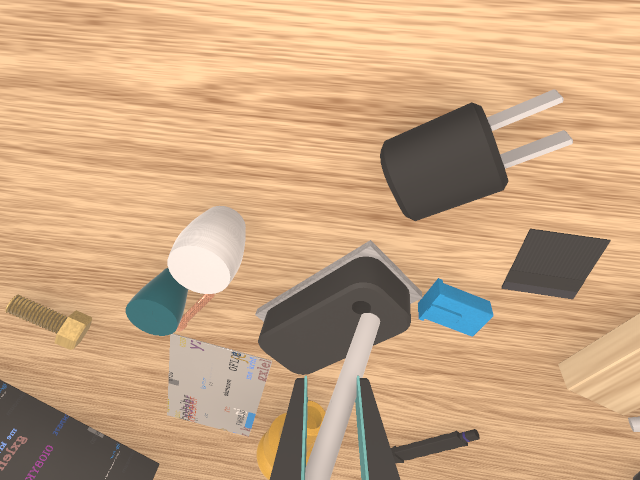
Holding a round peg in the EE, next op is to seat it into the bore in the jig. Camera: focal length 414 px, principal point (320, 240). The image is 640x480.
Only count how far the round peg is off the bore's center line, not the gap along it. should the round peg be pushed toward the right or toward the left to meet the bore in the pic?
toward the left
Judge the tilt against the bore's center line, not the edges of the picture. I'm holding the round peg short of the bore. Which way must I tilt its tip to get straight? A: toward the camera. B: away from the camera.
B
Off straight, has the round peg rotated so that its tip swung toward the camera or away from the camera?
Toward the camera
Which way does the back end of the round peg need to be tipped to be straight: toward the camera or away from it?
The back end needs to be tipped toward the camera.
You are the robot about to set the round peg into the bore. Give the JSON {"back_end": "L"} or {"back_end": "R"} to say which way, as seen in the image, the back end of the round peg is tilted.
{"back_end": "L"}
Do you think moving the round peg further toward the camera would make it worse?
Yes
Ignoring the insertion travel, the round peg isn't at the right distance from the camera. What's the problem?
It's too close to the camera.
